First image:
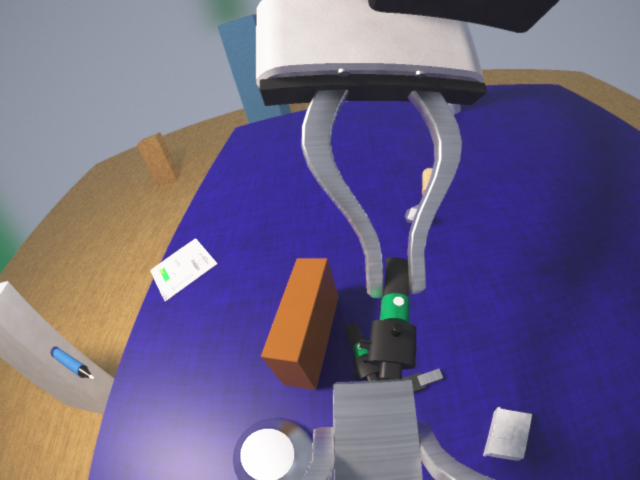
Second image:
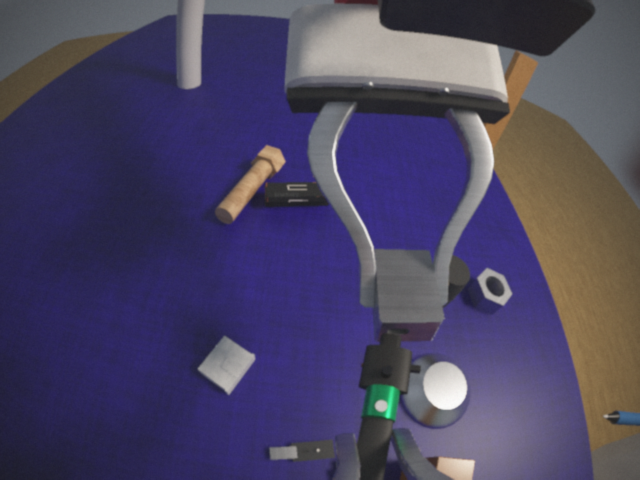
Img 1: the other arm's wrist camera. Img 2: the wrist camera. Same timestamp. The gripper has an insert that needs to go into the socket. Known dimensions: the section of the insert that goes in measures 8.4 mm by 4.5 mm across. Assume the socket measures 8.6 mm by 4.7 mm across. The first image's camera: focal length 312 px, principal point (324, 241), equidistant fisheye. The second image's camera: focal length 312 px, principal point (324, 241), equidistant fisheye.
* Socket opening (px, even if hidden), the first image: (382, 386)
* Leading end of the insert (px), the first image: (390, 380)
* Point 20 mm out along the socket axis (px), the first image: (377, 336)
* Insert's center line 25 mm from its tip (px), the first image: (394, 320)
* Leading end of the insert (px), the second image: (391, 336)
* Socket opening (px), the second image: (398, 331)
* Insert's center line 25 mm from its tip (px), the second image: (382, 395)
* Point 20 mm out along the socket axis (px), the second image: (402, 378)
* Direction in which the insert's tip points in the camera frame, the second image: [0.24, -0.68, 0.69]
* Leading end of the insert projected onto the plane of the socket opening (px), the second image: (390, 331)
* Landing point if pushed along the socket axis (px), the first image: (390, 385)
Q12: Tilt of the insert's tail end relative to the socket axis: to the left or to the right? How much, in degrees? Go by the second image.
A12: 10 degrees left
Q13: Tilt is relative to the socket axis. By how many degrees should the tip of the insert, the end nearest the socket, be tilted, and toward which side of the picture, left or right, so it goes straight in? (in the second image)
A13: 10° to the left
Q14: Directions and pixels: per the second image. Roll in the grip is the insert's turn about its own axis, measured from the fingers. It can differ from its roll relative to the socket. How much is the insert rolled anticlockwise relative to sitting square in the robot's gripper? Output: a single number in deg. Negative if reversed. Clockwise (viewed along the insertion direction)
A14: 3
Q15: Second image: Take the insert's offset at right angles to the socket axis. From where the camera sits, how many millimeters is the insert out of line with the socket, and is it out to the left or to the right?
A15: 3.1 mm, to the left
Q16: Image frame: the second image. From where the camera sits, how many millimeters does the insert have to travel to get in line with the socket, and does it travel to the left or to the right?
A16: 3.1 mm, to the right
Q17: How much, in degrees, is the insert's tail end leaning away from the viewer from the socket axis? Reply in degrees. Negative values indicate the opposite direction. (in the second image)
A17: -3
